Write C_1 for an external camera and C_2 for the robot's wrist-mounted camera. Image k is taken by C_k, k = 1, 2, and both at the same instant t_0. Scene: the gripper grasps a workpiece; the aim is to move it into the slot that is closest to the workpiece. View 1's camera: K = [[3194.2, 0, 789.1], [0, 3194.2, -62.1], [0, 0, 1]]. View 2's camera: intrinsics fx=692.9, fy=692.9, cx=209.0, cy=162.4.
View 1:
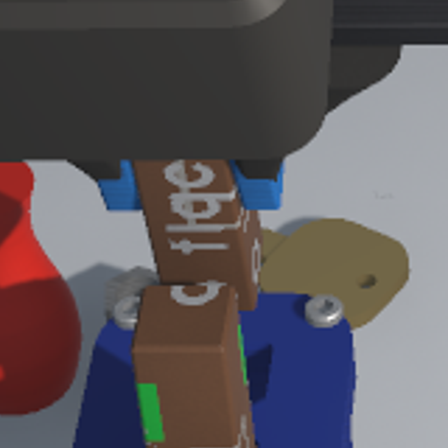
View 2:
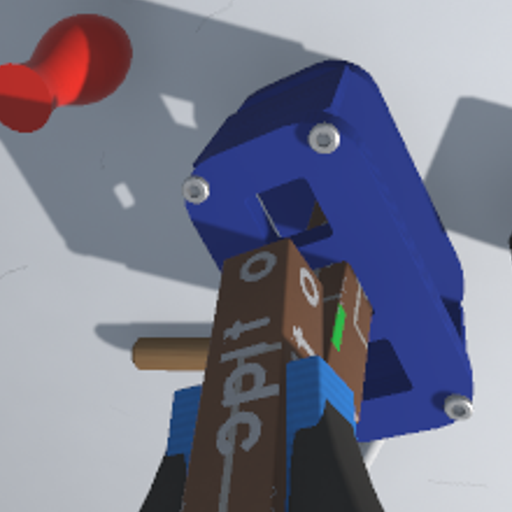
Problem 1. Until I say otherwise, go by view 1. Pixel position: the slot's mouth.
(221, 376)
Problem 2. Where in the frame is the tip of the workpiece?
(214, 274)
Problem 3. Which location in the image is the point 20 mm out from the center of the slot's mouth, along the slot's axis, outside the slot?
(210, 288)
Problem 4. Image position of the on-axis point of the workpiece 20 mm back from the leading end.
(200, 206)
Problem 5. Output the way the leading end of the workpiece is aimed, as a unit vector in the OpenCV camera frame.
[-0.03, 0.62, 0.79]
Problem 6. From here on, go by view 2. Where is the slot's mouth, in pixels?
(288, 217)
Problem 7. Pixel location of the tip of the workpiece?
(273, 271)
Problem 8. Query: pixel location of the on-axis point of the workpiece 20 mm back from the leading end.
(265, 355)
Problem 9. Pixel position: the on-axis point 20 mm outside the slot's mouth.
(271, 263)
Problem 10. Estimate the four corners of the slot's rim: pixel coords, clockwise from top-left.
(242, 199), (304, 175), (335, 235), (273, 256)
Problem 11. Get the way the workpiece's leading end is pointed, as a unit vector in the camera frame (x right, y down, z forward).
[0.14, -0.59, 0.80]
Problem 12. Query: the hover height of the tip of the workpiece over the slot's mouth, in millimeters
23
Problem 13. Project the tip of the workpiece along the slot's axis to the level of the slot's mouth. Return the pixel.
(293, 216)
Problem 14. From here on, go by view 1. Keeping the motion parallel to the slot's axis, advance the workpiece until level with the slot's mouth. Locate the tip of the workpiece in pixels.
(228, 376)
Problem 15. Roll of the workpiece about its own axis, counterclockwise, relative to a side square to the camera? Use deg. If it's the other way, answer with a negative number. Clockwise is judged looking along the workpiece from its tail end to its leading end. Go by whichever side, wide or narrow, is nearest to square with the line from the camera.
-15.0
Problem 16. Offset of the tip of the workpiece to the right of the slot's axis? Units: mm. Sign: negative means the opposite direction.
1
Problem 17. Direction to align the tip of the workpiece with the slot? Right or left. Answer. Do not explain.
left
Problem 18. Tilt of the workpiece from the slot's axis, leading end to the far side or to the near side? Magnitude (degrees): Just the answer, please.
14.3 degrees to the far side
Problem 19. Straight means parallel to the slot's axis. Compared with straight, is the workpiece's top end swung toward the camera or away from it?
The top end is swung toward the camera.
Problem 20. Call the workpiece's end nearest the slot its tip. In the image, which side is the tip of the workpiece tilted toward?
Right
